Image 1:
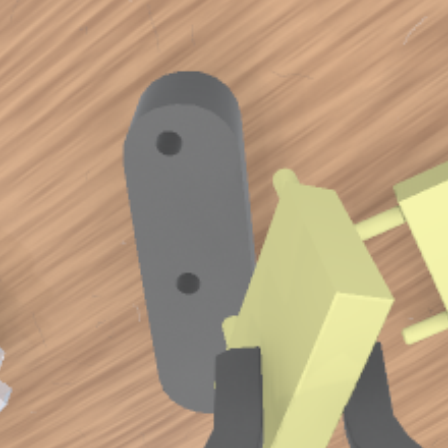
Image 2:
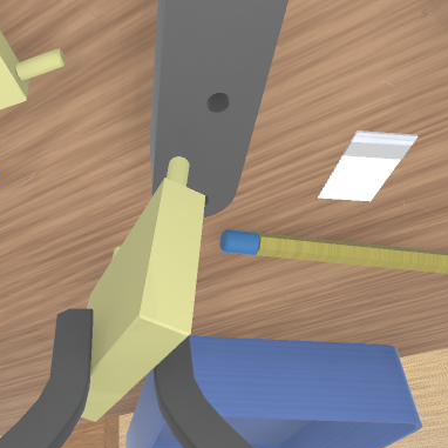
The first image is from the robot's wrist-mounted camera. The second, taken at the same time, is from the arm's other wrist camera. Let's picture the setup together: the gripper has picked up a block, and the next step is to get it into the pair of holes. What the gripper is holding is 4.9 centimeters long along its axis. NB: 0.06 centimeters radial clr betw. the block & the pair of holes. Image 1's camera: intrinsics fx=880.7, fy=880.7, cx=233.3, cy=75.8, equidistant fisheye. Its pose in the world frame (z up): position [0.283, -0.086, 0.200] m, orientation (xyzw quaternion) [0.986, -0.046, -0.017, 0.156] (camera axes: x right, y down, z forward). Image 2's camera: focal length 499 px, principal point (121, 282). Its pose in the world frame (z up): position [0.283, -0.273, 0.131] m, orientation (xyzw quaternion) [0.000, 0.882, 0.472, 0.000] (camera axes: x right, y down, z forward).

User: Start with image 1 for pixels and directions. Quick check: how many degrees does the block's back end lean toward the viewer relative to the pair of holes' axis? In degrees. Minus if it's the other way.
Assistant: -3
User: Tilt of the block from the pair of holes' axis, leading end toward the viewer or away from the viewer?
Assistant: Toward
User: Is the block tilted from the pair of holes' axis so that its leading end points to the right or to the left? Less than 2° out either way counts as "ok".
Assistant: Left
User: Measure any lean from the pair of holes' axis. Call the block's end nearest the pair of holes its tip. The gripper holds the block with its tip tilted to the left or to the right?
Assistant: The tip is tilted to the left.
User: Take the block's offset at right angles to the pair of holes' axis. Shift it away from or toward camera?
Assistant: Away
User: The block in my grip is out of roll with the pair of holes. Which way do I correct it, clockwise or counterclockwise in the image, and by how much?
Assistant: Counterclockwise, by 22°.
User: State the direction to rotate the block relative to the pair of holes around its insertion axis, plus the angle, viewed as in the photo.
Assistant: counterclockwise, 22°
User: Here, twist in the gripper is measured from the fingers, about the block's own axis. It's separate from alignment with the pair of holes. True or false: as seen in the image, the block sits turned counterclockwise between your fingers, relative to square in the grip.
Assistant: False
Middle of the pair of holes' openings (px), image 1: (178, 216)
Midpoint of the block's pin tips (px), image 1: (257, 253)
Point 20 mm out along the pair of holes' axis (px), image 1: (171, 260)
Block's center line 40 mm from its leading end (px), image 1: (301, 381)
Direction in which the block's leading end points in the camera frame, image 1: [-0.16, -0.36, 0.92]
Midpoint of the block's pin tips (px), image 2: (148, 211)
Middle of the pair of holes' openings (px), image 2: (208, 156)
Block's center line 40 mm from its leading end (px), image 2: (121, 341)
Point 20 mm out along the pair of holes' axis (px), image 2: (215, 210)
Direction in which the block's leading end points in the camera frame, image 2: [0.17, -0.78, 0.61]
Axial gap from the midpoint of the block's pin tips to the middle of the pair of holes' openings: 0.0202 m
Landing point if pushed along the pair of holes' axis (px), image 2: (145, 157)
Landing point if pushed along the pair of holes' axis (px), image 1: (256, 209)
